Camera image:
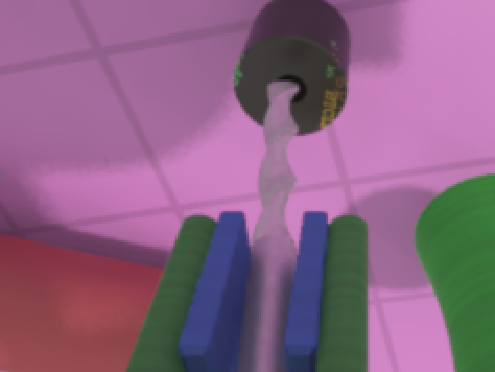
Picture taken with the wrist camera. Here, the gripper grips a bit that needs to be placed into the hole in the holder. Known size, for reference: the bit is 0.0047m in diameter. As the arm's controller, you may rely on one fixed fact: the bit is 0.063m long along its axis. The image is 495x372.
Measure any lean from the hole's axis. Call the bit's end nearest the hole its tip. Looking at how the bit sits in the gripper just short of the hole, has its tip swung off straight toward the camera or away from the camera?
Its tip has swung 2° away from the camera.
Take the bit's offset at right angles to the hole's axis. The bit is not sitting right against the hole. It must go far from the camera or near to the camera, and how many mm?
Far from the camera, by 3 mm.
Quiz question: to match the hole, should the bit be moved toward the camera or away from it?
Away from it
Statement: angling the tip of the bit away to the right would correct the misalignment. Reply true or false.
true
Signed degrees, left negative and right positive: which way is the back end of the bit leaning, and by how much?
+5°
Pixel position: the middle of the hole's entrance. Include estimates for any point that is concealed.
(290, 89)
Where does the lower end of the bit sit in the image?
(283, 87)
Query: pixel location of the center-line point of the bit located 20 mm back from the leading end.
(278, 164)
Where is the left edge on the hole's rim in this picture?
(274, 85)
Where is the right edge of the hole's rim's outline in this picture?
(306, 93)
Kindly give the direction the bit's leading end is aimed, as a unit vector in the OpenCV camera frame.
[-0.09, -0.58, 0.81]
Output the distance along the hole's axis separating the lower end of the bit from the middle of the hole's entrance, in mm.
6
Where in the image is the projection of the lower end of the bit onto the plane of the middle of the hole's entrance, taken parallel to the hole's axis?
(287, 69)
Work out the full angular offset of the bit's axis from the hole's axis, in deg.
5
